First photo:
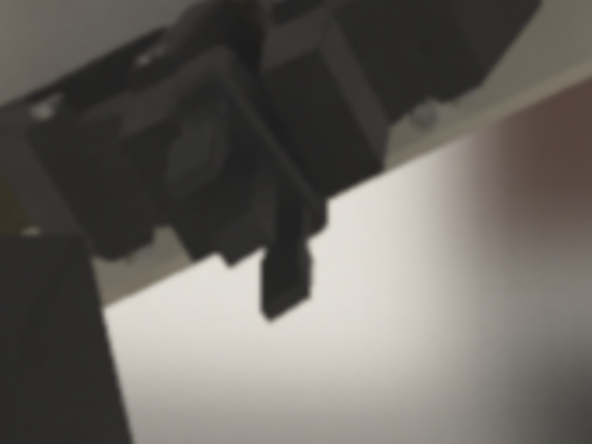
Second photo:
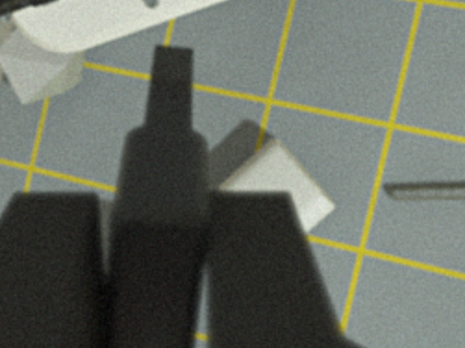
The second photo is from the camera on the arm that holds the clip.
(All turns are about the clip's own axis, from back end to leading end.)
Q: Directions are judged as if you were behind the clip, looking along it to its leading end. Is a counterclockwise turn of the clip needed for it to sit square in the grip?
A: yes
